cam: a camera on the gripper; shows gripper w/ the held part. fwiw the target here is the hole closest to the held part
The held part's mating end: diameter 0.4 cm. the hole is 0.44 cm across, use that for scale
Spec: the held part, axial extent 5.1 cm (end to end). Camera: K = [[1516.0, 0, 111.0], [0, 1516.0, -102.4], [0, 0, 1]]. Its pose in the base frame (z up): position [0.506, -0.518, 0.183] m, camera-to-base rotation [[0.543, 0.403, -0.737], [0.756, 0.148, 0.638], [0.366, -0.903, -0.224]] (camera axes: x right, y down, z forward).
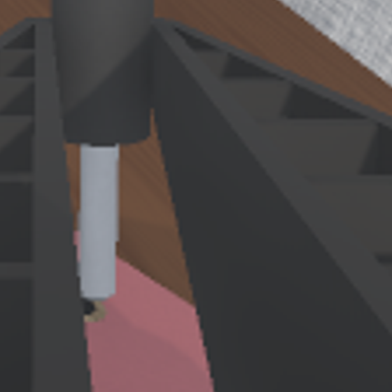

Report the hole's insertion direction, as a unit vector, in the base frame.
[0.00, 0.00, -1.00]

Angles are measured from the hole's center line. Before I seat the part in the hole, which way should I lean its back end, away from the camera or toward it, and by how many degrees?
Toward the camera, by 4.4 degrees.

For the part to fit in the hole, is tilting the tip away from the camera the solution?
Yes

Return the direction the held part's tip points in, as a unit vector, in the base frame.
[0.31, 0.20, -0.93]

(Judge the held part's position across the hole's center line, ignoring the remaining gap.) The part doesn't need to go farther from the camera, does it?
No, it doesn't.

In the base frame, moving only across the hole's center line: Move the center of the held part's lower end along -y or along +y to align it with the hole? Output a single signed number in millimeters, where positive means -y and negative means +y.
2.5

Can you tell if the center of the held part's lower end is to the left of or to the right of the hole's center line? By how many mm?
right, 1.7 mm

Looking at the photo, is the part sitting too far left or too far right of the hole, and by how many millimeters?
Too far right, 1.7 mm
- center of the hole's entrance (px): (76, 302)
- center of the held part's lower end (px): (96, 296)
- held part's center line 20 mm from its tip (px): (100, 114)
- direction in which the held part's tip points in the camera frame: [-0.02, 0.99, 0.11]
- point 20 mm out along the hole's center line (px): (146, 139)
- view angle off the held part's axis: 69.2°
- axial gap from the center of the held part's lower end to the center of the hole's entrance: 0.7 mm
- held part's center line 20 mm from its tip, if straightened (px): (166, 135)
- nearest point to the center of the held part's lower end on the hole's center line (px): (79, 297)
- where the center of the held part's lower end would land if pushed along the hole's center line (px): (94, 301)
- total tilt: 21.7°
